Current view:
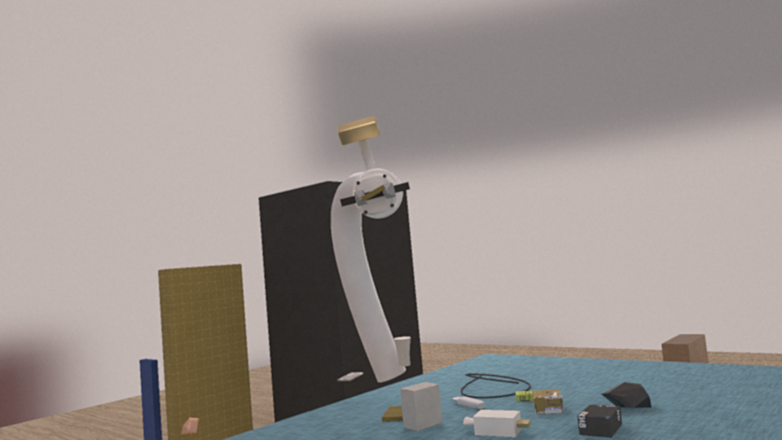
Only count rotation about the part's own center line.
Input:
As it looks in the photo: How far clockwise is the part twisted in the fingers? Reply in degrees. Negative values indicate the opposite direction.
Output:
-15

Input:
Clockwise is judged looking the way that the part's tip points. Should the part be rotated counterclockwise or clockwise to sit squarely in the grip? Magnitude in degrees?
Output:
Counterclockwise, 15 degrees
